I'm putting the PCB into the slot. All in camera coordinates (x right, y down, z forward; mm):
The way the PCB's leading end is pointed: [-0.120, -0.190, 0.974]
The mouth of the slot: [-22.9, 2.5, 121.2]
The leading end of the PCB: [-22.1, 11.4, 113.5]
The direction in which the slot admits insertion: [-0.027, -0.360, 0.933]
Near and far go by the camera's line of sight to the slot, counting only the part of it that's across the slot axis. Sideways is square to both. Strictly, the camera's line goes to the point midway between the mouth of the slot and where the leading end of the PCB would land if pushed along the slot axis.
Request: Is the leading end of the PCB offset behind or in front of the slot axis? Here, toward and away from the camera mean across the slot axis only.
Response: Behind
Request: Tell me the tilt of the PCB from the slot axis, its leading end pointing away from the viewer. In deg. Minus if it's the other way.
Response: +11
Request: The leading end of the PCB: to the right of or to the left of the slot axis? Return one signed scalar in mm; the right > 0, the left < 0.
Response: +3
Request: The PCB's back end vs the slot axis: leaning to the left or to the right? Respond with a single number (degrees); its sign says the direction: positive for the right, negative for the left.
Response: +1
